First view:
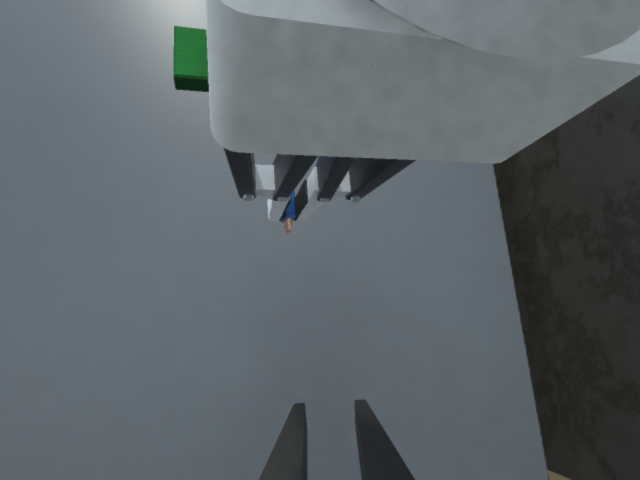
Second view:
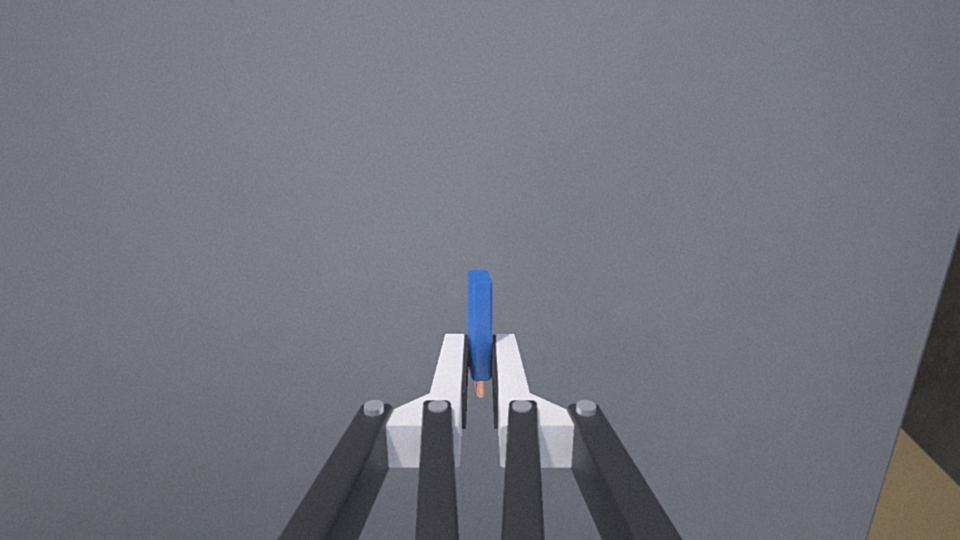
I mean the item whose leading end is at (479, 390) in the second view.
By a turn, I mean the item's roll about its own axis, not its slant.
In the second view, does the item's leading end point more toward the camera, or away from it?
away
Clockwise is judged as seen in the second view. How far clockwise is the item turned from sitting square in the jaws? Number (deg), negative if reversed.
-8
